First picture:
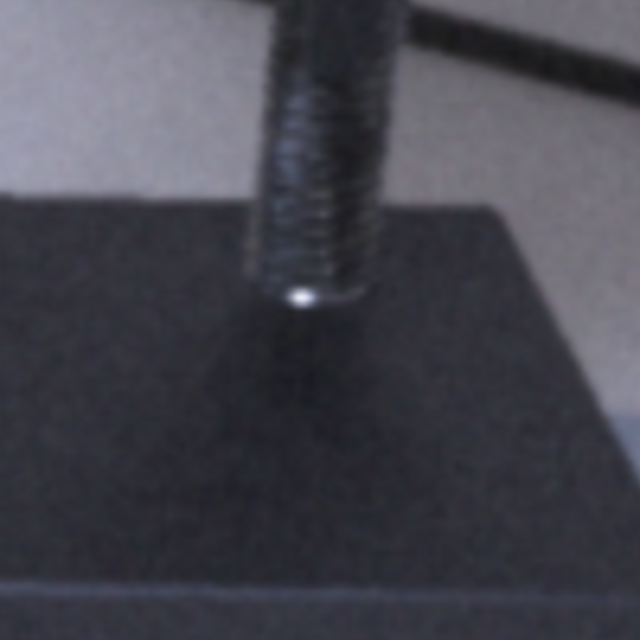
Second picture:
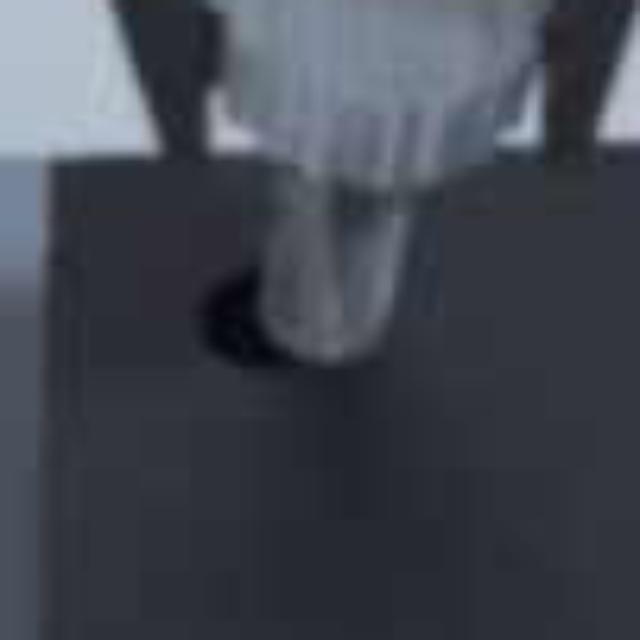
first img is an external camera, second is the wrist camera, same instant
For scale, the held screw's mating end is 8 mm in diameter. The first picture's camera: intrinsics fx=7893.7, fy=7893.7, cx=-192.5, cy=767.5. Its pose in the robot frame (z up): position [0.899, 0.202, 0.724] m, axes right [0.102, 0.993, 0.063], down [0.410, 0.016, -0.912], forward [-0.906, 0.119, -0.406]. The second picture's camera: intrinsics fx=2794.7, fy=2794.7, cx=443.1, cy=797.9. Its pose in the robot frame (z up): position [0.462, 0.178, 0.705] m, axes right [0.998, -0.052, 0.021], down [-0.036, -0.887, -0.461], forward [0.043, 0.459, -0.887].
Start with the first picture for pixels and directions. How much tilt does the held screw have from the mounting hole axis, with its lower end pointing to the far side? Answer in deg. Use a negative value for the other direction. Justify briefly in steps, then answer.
If it were straight, the held screw would be seen about 70° from end-on
It's seen about 63° from end-on
Its top leans 70 - 63 = 7° to the near side, so its lower end points to the far side
Answer: 7
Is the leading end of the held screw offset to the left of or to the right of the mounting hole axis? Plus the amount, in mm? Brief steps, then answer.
Lower end at (308, 277), mounting hole at (309, 277)
Gap along the axis ≈ 1.5 mm
Pushed straight in, it lands at (306, 300)
Its miss has a component of 1.5 px left
Scale that way ≈ 16.67 px/mm
Offset = 1.5 / 16.67 = 0.1 mm
Answer: left, 0.1 mm
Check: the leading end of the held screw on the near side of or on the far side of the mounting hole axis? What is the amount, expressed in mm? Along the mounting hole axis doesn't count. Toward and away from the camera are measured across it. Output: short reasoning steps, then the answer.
The first picture: lower end at (308, 277), mounting hole at (309, 277)
The second picture: lower end at (324, 313), mounting hole at (261, 318)
Let g be the gap along the axis, d the offset away from the first picture's camera, and s the offset to the right in the first picture
s ≈ -0.1 mm
In the first picture it looks 0.0 mm out along the axis: 0.94 g + 0.34 d = 0.0
In the second picture it looks 4.0 mm across the axis (right is positive): -0.98 d + 0.22 s = 4.0
Solving: g = 1.5 mm, d = -4.1 mm
Answer: near side, 4.1 mm
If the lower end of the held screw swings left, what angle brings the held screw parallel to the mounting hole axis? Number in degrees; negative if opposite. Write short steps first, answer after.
Lower end at (308, 277)
10 mm back along its center line: (325, 127)
If it were straight, that would be at (323, 119)
The difference has a component of 3.4 px right
At about 16.92 px/mm, that's 3.4 / 16.92 = 0.2 mm
Its top leans asin(0.2 / 10) = 1° that way, so its lower end points left
Answer: -1
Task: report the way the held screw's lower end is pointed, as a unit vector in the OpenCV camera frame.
[-0.07, 0.86, 0.51]
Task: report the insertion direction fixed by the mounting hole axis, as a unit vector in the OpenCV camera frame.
[-0.06, 0.91, 0.41]
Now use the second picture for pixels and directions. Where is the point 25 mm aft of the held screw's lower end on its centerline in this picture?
(369, 38)
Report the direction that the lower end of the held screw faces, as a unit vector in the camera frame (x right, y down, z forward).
[-0.14, 0.46, 0.88]
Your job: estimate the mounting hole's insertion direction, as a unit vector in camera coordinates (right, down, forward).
[-0.02, 0.46, 0.89]
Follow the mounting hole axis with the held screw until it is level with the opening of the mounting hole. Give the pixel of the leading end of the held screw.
(324, 327)
